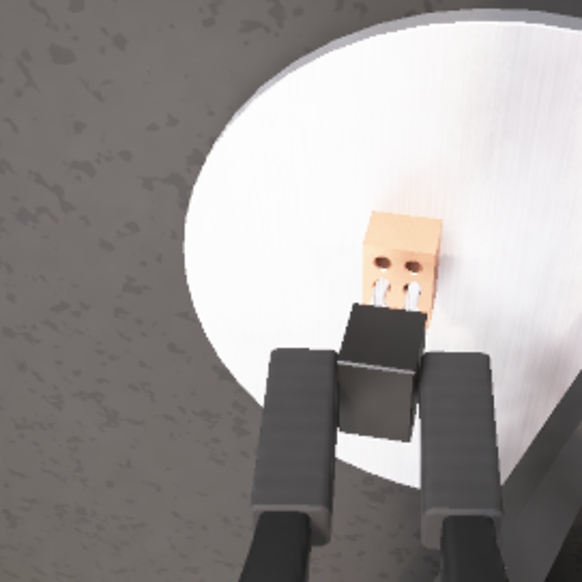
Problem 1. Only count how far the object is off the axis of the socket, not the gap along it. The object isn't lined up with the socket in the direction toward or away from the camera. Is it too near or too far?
Too near
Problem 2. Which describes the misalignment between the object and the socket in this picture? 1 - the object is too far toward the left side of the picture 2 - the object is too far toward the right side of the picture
2
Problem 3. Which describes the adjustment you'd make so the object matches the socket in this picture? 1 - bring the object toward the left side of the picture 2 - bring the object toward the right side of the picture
1
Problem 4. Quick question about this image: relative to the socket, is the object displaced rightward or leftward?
It's displaced rightward.
